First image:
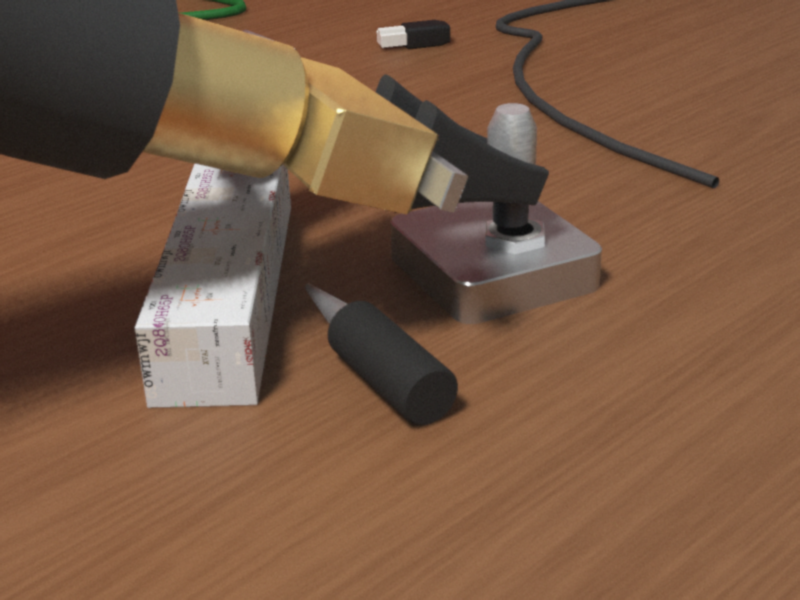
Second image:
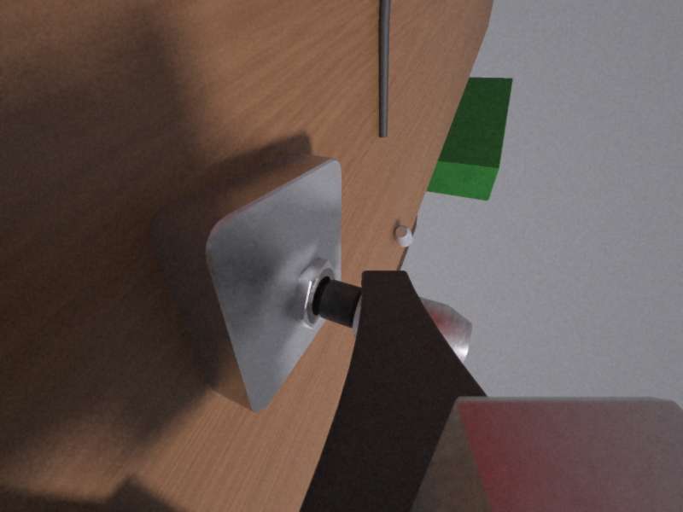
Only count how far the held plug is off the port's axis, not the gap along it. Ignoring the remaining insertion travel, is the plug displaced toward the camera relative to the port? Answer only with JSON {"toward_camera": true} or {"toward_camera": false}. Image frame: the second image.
{"toward_camera": true}
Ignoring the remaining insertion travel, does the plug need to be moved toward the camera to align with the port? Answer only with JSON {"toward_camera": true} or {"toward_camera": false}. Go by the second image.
{"toward_camera": false}
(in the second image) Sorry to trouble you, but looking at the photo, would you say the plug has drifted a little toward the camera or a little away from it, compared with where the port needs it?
toward
